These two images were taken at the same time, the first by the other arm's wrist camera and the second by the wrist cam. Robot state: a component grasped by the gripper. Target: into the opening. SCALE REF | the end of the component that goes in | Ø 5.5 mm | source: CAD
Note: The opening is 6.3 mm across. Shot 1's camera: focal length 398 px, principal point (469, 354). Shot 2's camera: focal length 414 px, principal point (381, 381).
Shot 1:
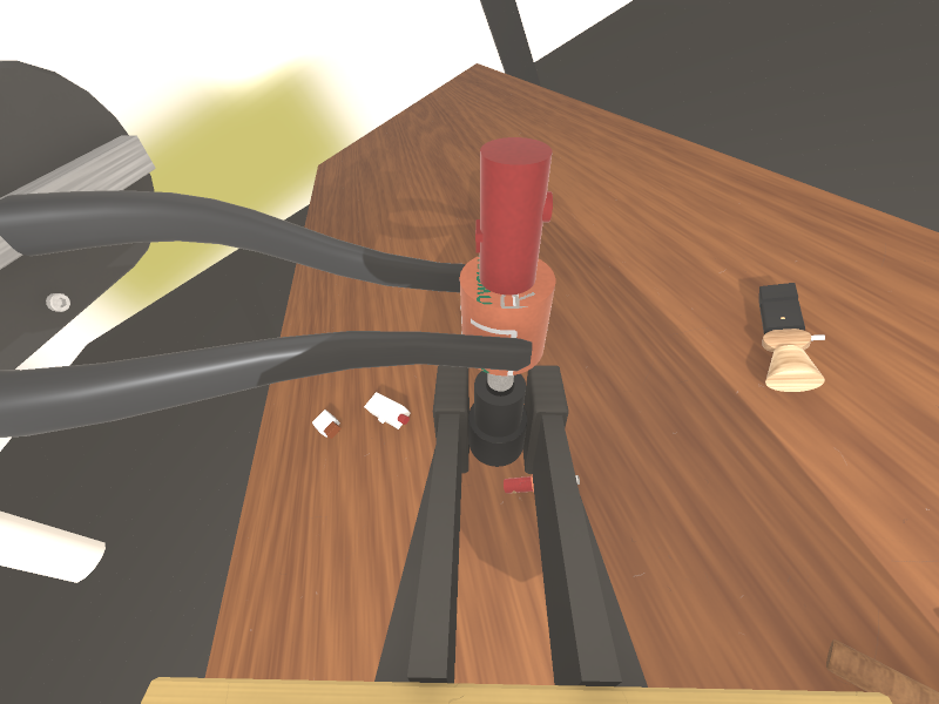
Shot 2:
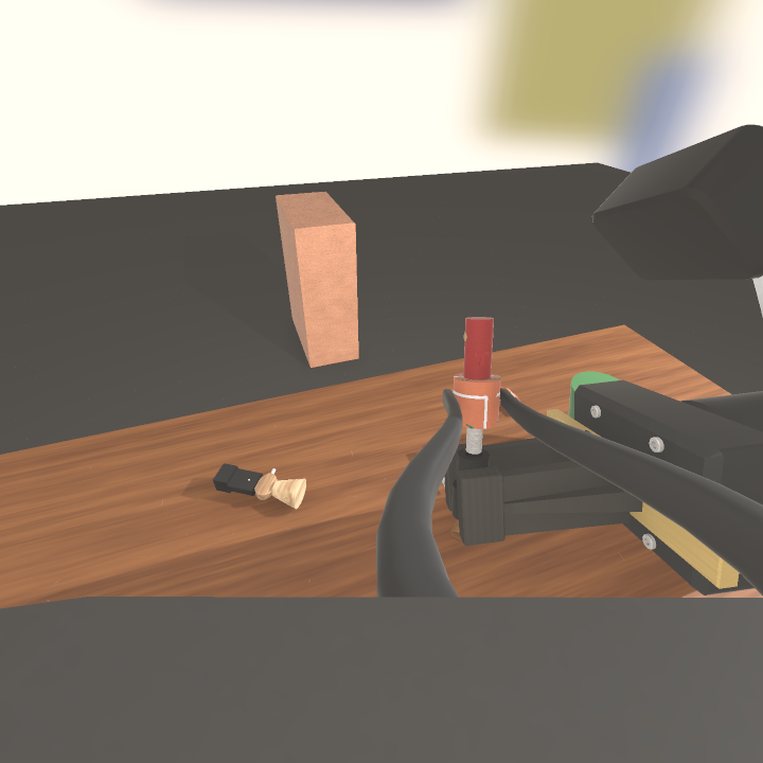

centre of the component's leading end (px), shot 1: (500, 381)
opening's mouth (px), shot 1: (500, 384)
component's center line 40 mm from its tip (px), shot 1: (512, 203)
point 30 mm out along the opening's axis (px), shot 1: (507, 268)
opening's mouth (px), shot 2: (473, 453)
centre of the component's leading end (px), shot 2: (473, 451)
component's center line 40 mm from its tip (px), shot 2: (478, 339)
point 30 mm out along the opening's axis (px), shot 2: (477, 372)
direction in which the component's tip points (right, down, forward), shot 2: [0.01, 0.97, 0.24]
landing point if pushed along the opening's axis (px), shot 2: (473, 453)
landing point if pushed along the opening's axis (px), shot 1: (500, 384)
